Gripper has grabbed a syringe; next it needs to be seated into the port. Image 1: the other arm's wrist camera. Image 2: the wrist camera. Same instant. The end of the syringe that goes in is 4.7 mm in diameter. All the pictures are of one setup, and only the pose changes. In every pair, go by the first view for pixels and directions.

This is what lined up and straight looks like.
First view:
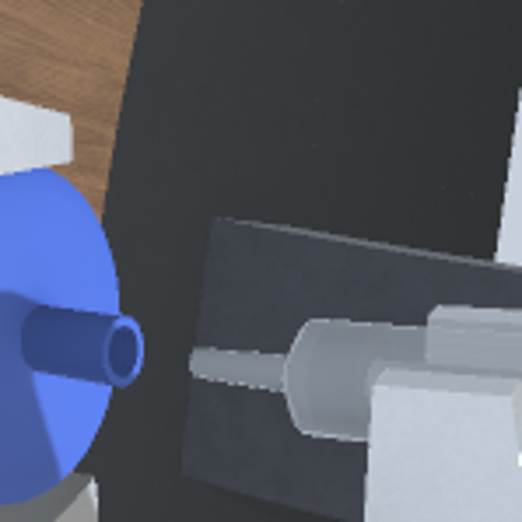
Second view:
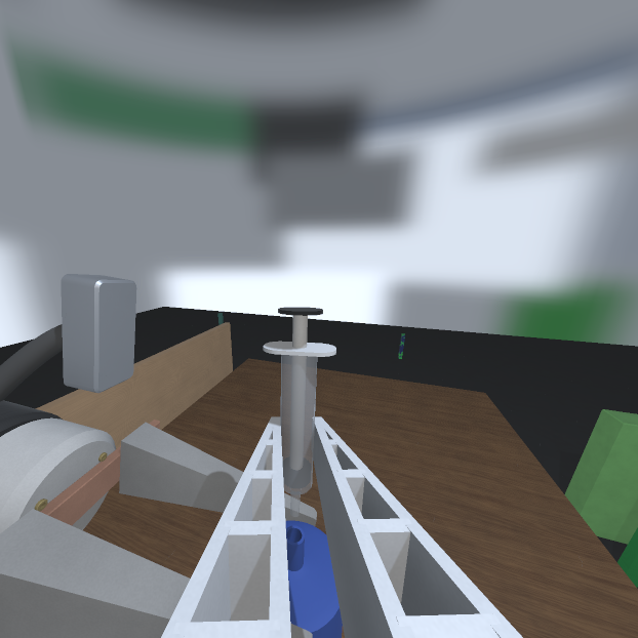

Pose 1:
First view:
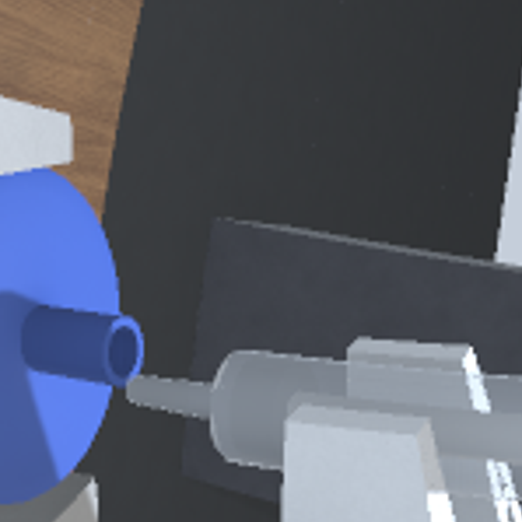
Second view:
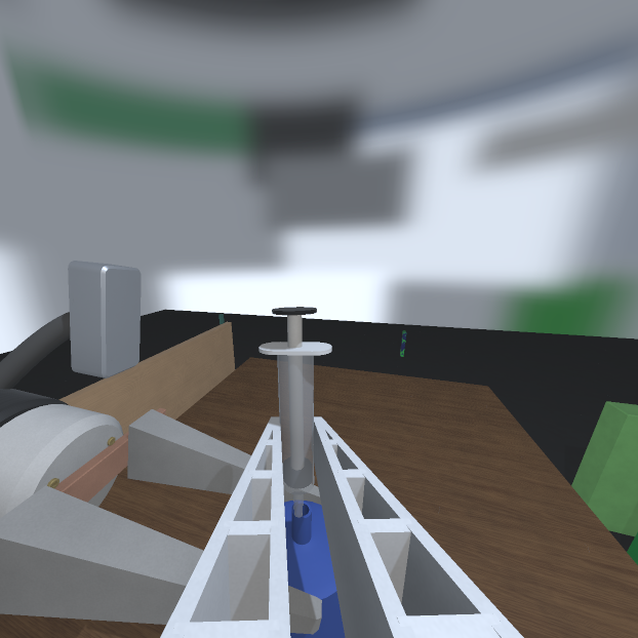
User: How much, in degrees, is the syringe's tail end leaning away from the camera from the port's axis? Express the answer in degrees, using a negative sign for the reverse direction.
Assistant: -1
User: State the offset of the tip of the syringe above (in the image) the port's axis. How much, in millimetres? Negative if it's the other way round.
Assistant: -4.7
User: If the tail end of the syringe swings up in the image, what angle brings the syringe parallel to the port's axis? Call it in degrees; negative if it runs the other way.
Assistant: 0
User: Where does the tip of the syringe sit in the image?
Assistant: x=133, y=388

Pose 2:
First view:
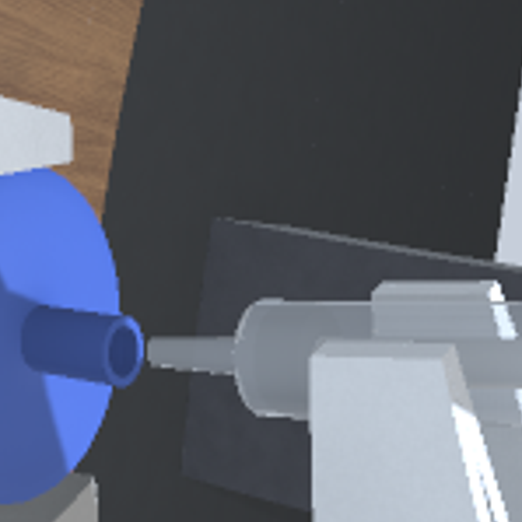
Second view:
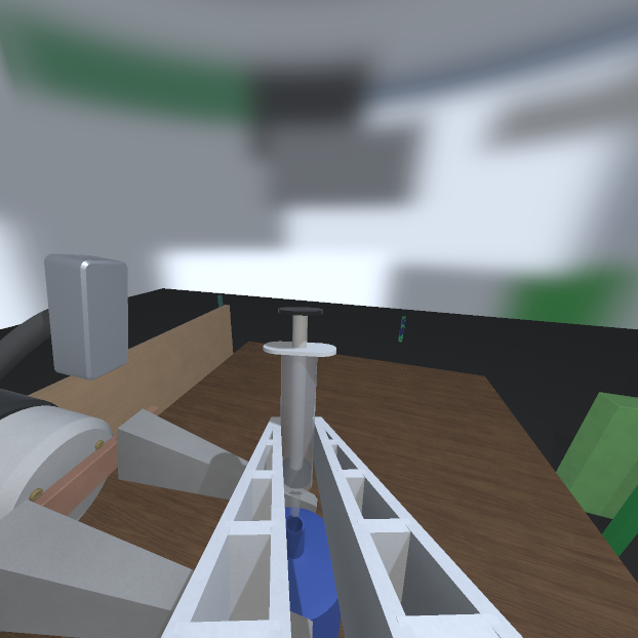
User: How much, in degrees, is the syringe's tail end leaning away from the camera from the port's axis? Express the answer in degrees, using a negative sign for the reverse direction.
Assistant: -2
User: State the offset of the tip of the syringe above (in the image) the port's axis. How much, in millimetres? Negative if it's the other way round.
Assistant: 0.6
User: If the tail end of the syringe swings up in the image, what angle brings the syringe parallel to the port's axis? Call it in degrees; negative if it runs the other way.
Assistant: -3
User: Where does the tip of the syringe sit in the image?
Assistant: x=154, y=351

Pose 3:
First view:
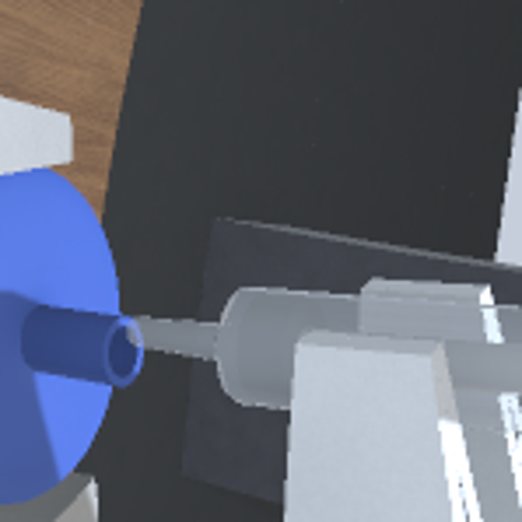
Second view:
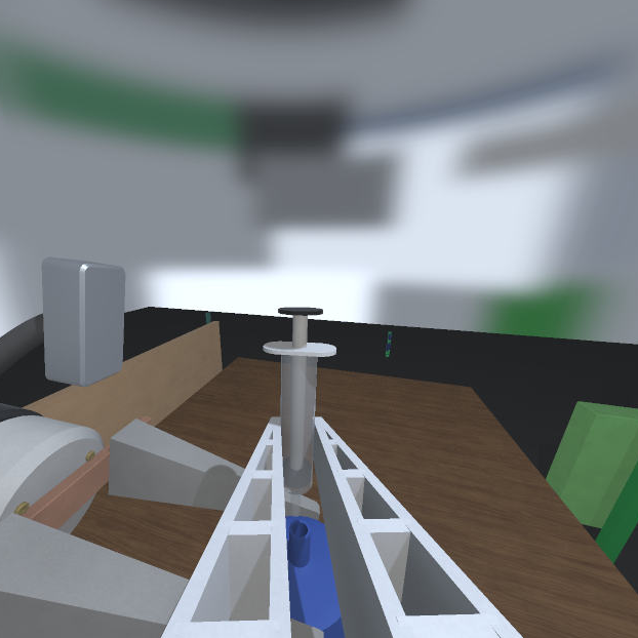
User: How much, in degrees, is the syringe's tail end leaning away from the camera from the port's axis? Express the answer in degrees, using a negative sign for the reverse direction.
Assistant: 0
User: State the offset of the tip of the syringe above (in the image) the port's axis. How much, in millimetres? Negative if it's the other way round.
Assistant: 2.9
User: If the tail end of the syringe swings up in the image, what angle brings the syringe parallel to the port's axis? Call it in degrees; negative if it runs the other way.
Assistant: 0
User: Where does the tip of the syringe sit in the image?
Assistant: x=135, y=331
